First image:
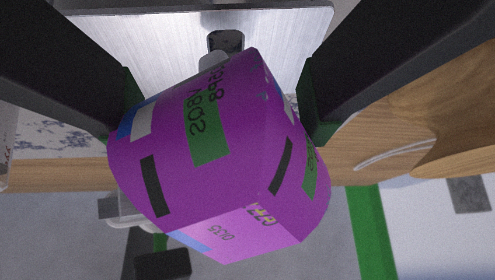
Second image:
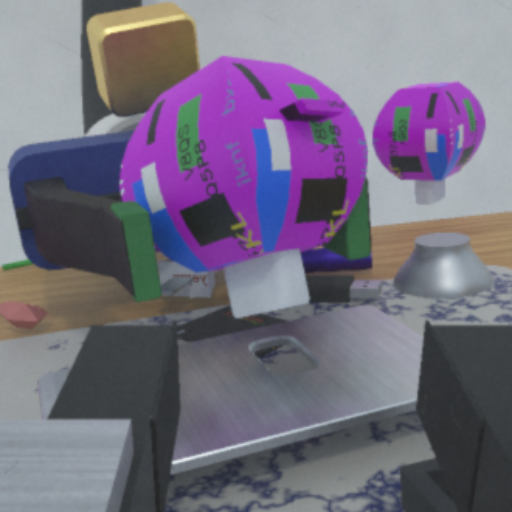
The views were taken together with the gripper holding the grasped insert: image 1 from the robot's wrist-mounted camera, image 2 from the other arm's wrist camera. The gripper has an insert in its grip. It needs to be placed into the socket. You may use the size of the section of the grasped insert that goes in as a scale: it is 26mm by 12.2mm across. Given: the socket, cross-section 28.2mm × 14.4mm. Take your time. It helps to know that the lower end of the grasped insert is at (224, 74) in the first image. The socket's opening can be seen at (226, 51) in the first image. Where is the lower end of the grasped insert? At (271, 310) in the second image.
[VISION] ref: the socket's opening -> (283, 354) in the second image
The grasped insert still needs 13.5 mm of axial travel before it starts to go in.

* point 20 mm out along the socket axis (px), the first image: (229, 91)
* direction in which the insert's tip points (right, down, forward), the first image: [-0.10, -0.76, 0.64]
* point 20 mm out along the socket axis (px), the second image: (277, 292)
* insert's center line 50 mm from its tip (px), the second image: (237, 151)
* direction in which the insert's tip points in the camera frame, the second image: [0.20, 0.98, -0.01]
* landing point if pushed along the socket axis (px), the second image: (275, 351)
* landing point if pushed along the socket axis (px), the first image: (222, 47)
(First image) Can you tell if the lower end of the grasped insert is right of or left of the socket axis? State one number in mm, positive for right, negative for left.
-1
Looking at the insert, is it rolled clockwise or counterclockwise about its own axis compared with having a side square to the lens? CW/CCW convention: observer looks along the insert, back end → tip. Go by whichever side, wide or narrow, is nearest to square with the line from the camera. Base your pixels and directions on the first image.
counterclockwise
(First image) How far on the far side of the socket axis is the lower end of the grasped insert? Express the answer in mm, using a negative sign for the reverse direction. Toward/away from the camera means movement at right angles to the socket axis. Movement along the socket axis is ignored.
-3
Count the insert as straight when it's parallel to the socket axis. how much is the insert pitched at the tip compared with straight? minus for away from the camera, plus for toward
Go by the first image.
-21°
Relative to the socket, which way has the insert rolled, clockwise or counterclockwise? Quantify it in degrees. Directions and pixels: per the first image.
counterclockwise, 28 degrees
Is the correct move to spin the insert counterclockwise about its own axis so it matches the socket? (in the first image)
no
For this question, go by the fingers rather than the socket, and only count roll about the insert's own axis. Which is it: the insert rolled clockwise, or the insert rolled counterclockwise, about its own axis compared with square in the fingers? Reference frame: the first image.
counterclockwise
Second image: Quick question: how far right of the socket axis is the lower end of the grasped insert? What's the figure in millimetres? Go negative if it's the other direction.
-2
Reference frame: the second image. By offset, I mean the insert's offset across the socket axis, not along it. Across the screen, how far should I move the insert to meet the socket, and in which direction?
2 mm to the right
